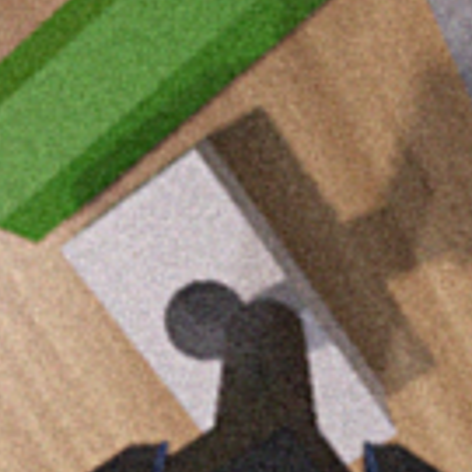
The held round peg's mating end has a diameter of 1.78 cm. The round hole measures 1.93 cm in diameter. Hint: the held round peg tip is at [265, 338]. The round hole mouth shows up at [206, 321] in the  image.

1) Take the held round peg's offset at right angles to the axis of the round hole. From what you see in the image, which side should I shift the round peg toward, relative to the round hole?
The left

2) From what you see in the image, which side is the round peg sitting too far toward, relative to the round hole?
The right

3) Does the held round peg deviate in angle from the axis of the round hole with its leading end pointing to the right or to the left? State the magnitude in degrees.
Left, 0.4°

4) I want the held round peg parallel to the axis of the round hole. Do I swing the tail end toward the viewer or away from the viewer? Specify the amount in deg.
Away, 0.1°

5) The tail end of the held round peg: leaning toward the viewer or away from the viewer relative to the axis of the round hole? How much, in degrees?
Toward, 0.1°

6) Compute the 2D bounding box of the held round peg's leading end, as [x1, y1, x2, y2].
[224, 298, 306, 377]

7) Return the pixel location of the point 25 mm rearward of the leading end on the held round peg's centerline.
[265, 374]

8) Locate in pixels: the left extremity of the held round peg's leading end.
[225, 333]

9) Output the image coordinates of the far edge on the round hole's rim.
[201, 362]

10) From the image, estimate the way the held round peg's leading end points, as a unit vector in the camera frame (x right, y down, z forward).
[0.00, -0.34, 0.94]

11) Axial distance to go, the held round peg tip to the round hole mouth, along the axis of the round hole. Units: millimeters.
Hard to tell at this size: about 0 to 15 mm. A closer look would settle it.

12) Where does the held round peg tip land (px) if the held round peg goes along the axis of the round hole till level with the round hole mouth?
[265, 330]

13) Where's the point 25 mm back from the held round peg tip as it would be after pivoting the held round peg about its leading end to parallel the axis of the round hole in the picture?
[264, 374]
